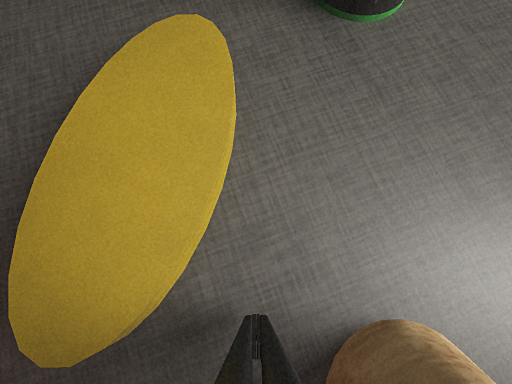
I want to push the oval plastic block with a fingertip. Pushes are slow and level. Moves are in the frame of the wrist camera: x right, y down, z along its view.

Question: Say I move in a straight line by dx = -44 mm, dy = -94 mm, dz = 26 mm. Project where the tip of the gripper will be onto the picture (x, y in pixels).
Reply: [178, 131]

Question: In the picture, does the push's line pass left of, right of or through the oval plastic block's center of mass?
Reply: Right of it

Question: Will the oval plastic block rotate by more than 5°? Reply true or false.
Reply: true

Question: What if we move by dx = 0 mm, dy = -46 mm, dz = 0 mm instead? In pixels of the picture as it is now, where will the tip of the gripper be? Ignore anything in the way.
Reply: [256, 219]

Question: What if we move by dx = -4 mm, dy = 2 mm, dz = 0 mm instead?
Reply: [246, 324]
